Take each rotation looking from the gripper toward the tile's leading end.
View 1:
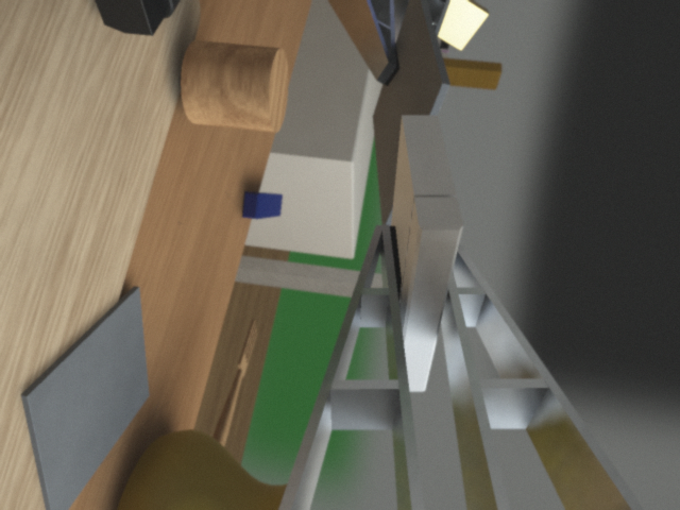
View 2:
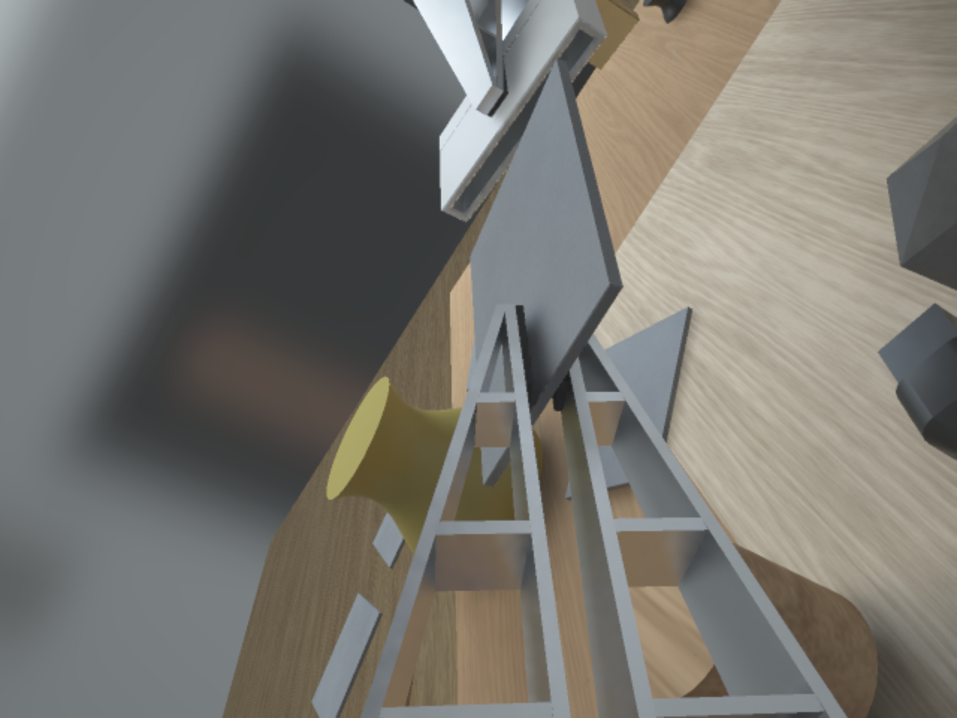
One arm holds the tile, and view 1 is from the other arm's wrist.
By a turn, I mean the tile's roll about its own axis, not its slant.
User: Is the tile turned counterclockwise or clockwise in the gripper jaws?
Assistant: clockwise
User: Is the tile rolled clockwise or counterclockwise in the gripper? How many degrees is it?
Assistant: clockwise, 17°
